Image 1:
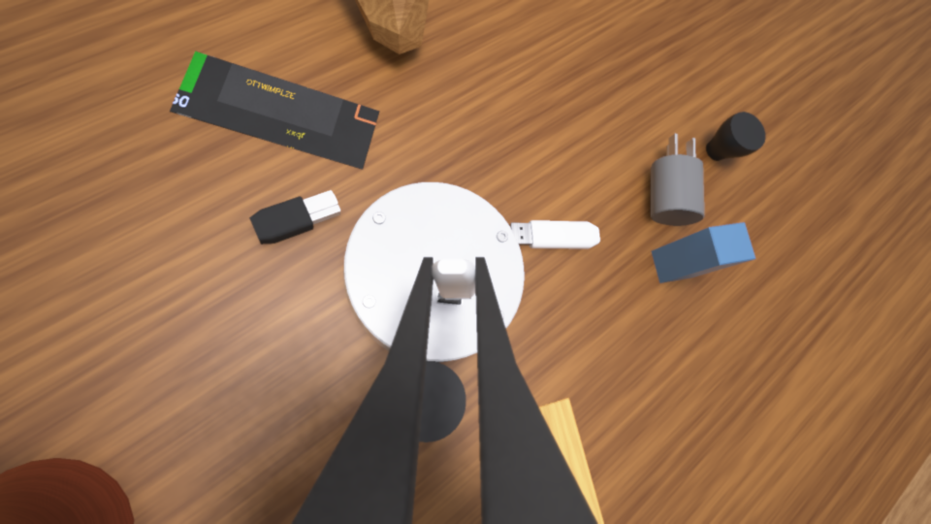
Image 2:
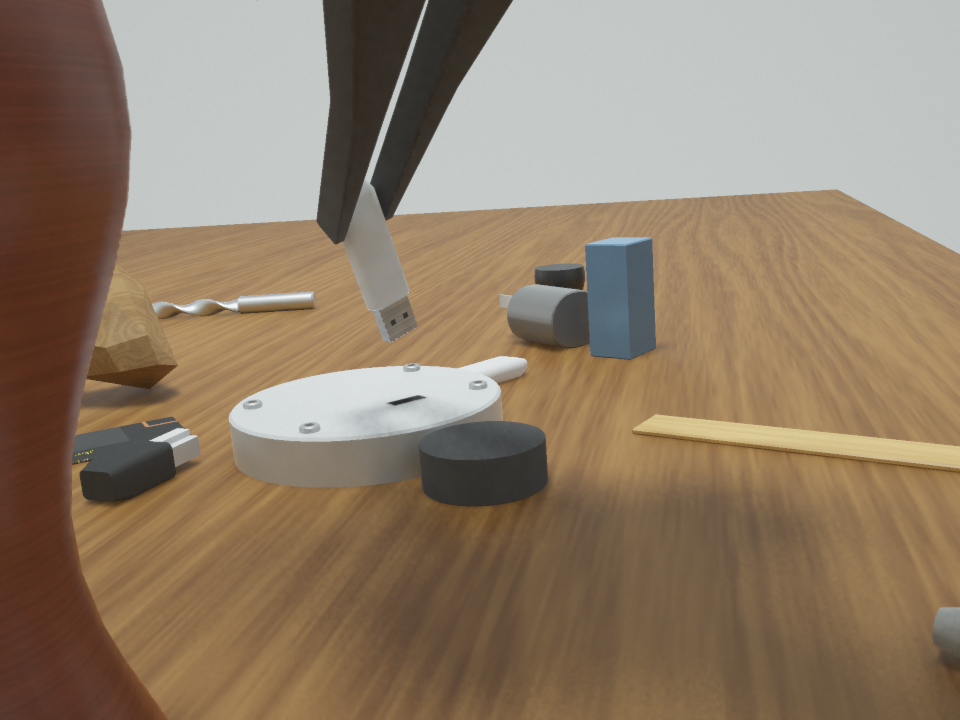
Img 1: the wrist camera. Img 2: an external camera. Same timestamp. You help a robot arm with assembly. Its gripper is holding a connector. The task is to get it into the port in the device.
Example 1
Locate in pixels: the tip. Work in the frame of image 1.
(458, 294)
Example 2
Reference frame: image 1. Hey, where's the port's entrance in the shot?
(449, 298)
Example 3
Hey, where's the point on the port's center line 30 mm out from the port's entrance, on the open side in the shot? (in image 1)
(464, 288)
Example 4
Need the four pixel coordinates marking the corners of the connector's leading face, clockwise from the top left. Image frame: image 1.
(445, 290), (471, 289), (471, 299), (445, 299)
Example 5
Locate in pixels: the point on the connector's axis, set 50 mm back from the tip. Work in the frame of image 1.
(453, 269)
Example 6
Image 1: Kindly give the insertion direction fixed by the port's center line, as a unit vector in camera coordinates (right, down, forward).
[-0.26, 0.23, 0.94]
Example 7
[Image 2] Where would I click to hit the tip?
(400, 333)
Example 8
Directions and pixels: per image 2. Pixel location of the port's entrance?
(406, 400)
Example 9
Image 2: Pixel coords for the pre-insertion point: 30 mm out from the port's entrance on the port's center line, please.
(398, 312)
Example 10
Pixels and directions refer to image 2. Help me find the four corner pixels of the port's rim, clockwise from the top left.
(387, 403), (418, 395), (426, 397), (394, 405)
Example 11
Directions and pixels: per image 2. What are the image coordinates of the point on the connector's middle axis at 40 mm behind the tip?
(360, 220)
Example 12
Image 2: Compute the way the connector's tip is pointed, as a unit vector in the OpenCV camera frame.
[0.29, 0.88, 0.37]
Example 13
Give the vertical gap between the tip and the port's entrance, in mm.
23.2 mm
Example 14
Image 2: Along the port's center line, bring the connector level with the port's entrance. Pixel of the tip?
(407, 402)
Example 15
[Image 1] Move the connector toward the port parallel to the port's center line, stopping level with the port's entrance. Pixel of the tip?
(447, 302)
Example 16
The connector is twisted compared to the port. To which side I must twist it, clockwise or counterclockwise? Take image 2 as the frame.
Clockwise
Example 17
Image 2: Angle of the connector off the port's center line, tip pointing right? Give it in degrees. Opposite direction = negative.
13.7
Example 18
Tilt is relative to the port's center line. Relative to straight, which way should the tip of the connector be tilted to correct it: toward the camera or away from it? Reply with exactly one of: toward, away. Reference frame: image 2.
toward
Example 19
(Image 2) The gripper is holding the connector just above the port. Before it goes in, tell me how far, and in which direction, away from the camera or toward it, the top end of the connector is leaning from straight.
9.1 degrees, toward the camera
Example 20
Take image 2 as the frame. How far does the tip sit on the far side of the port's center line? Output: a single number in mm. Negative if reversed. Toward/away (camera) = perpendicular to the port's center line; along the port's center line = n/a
-2.3
